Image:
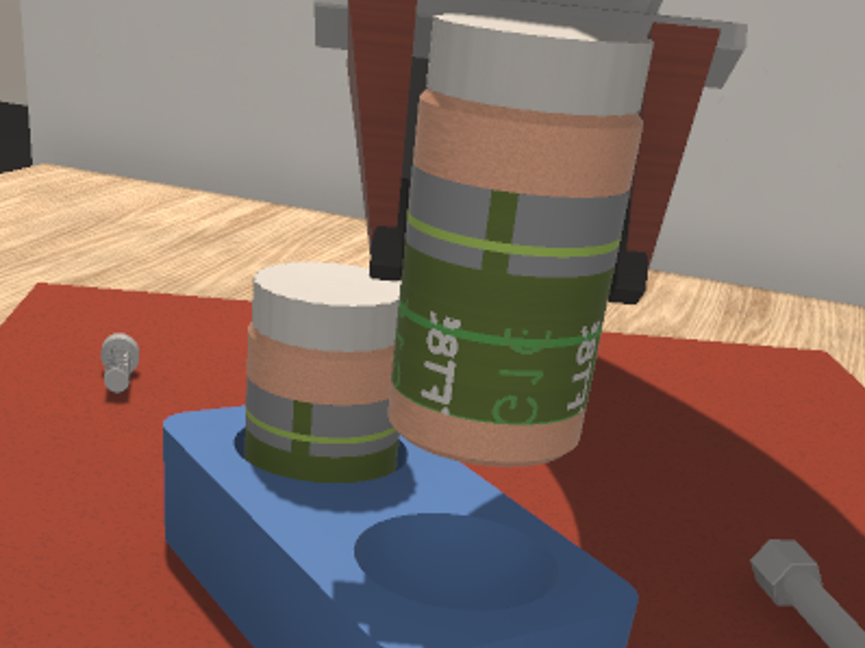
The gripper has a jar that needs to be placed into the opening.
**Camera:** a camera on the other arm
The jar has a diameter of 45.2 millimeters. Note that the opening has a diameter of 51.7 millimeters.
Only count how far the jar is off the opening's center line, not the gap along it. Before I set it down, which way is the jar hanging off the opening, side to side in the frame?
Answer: Right
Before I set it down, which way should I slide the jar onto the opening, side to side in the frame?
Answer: Left
